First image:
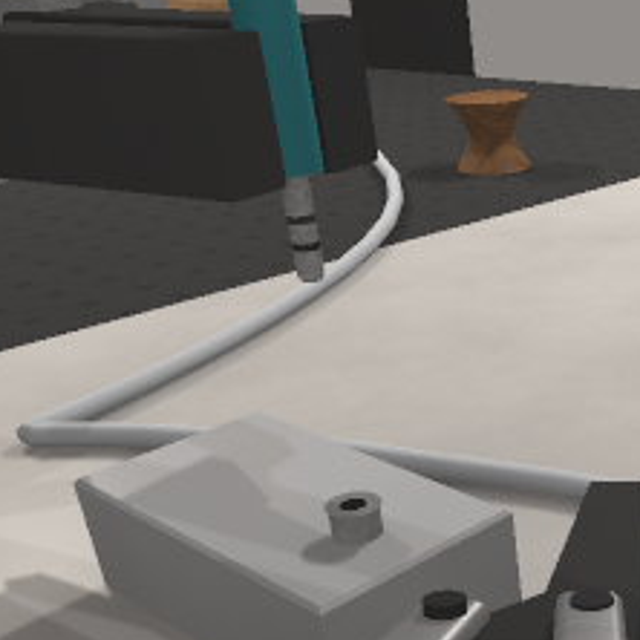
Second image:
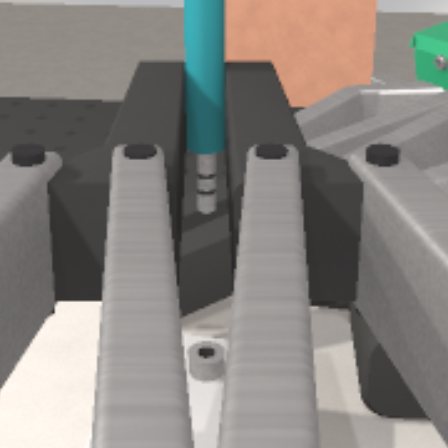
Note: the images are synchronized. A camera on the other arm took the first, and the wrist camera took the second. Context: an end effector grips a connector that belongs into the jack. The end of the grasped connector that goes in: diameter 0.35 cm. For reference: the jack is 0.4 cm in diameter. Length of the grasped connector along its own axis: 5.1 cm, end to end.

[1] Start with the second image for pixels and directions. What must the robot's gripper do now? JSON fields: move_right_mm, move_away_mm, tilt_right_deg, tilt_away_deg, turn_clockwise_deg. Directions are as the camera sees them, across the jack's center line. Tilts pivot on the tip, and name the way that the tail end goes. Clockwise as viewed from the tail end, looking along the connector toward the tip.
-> {"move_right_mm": 0.0, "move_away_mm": -0.1, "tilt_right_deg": 1, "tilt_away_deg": 0, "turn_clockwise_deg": 0}
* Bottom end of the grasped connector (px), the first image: (312, 280)
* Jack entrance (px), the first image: (353, 504)
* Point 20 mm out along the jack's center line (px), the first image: (329, 376)
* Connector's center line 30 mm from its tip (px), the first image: (267, 33)
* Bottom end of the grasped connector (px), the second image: (206, 210)
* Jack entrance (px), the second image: (206, 352)
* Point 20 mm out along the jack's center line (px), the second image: (206, 270)
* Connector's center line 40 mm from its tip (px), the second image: (204, 18)
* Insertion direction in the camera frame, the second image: [0.00, 0.95, 0.33]
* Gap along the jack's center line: 33.6 mm
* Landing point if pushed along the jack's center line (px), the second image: (206, 352)
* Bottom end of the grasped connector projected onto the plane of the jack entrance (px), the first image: (353, 504)
